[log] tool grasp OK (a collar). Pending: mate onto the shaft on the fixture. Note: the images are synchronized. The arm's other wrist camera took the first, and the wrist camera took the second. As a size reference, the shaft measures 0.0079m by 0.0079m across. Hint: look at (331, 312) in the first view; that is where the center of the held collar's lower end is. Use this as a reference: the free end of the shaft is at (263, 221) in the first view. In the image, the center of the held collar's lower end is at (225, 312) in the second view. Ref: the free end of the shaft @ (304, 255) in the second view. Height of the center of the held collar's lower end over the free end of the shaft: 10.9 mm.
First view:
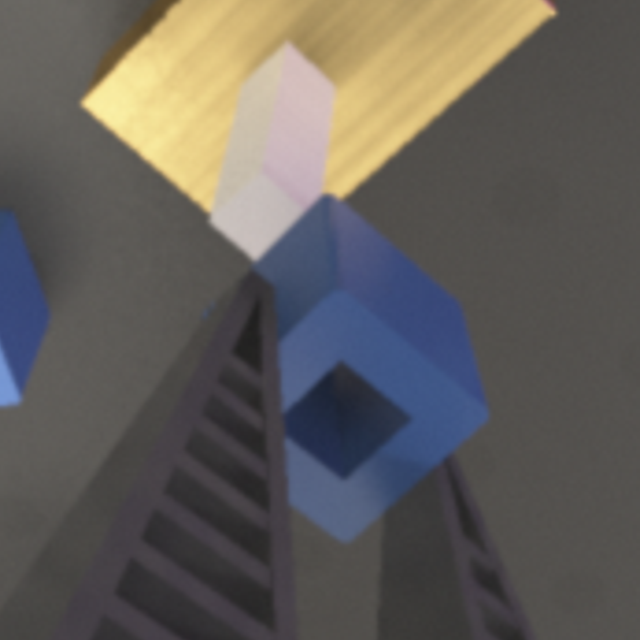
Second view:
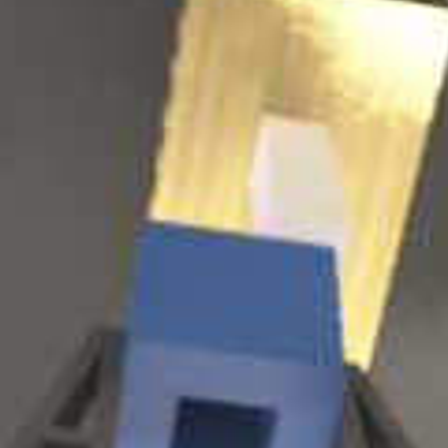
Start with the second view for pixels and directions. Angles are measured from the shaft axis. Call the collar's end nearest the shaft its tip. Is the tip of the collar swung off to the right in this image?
Yes.
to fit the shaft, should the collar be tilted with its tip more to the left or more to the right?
left
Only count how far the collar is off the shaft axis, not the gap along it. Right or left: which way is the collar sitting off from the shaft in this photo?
left
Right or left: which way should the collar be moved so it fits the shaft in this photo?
right
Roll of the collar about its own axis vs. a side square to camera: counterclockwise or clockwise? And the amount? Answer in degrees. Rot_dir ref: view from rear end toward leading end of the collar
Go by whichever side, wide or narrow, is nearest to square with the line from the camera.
clockwise, 8°
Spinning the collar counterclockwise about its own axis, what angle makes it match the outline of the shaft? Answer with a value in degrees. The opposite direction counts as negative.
-1
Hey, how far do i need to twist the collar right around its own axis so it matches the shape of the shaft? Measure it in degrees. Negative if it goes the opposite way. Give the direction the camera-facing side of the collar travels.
1
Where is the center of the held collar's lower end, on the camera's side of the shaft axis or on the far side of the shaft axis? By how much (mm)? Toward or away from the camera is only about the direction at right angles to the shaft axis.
far side, 0.5 mm
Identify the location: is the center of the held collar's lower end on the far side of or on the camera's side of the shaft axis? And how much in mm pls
far side, 0.5 mm
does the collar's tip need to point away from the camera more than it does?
yes
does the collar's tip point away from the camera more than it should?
no
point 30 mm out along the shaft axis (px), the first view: (230, 398)
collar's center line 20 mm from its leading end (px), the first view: (342, 421)
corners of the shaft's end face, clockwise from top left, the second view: (273, 213), (350, 225), (334, 296), (259, 284)
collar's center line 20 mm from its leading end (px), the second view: (221, 441)
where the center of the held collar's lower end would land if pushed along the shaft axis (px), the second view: (223, 267)
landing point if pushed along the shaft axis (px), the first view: (337, 254)
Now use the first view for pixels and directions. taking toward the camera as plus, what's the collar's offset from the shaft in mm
-2.5 mm
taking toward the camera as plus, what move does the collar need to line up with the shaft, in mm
+2.5 mm
